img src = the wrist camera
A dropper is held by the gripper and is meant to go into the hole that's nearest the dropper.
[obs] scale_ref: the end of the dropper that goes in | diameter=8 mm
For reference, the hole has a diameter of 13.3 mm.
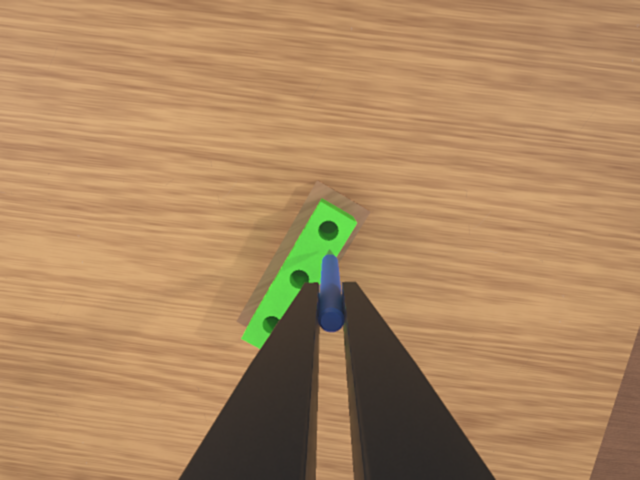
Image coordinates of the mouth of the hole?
[328, 230]

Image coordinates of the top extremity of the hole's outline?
[328, 220]

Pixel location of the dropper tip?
[329, 250]

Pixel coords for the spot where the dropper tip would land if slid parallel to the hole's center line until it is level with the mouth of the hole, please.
[329, 247]

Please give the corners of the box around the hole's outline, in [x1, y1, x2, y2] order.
[318, 220, 338, 240]

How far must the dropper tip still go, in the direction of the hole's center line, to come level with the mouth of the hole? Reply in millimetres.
Can't tell exactly when looking along the axis: about 0 to 22 mm. A side view would settle it.

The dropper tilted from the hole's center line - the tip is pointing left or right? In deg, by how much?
0 deg

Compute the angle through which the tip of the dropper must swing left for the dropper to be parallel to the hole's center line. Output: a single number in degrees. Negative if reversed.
0

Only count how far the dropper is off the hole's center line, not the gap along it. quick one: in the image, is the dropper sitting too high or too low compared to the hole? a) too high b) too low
b

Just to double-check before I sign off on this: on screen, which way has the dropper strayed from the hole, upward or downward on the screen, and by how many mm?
Downward, 11.1 mm

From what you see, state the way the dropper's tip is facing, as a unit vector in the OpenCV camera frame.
[0.04, -0.18, 0.98]

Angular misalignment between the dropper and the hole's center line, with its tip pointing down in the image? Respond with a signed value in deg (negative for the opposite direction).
0

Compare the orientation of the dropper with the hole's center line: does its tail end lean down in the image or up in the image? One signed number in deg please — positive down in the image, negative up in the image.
0

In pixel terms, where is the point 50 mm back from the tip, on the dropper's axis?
[330, 275]

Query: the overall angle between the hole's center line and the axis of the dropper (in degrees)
0 deg
